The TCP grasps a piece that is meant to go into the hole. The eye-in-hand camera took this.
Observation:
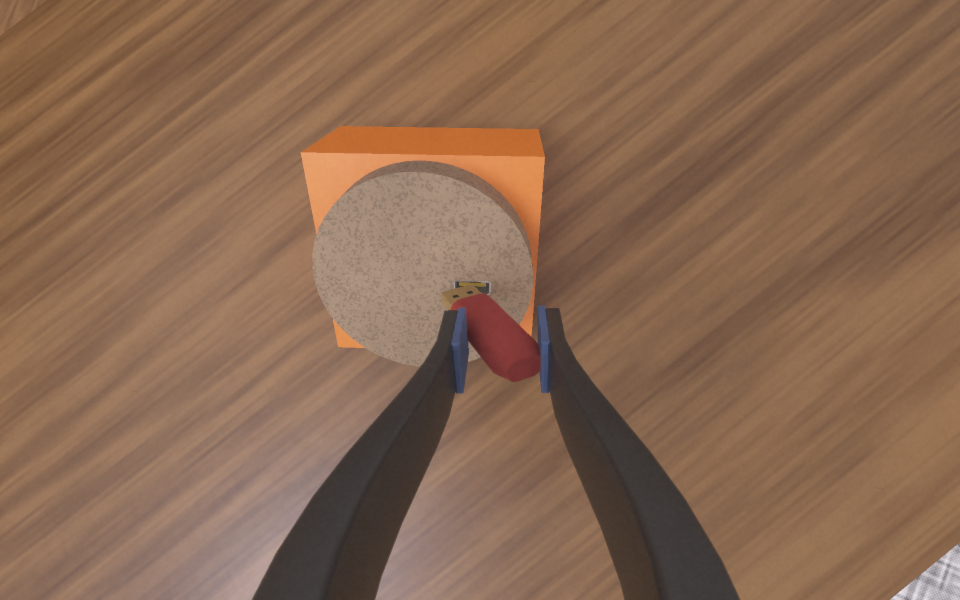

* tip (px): (457, 293)
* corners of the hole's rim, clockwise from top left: (454, 281), (489, 282), (489, 294), (455, 293)
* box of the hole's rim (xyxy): [454, 281, 489, 294]
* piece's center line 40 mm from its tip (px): (509, 351)
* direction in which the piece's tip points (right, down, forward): [-0.40, -0.42, 0.81]
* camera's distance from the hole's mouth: 16.7 cm
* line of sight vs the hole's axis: 30.2°
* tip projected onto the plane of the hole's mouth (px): (458, 287)
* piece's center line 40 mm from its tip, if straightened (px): (443, 367)
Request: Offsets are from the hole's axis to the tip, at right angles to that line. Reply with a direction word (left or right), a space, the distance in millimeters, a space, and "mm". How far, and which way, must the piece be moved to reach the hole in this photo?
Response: right 5 mm
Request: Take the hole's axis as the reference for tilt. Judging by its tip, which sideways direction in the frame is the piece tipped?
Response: Left
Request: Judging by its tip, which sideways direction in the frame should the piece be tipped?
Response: Right
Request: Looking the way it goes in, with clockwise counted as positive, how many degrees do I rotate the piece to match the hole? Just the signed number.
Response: +3.6
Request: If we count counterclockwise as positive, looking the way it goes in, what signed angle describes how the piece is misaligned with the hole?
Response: 3.6°
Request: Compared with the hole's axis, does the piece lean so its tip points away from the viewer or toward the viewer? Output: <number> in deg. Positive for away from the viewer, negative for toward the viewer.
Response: 9.1
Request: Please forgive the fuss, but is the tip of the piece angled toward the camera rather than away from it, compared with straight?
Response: No
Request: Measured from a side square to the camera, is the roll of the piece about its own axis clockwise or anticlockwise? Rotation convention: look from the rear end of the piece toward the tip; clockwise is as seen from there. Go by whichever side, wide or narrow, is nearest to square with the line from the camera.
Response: clockwise
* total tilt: 27.5°
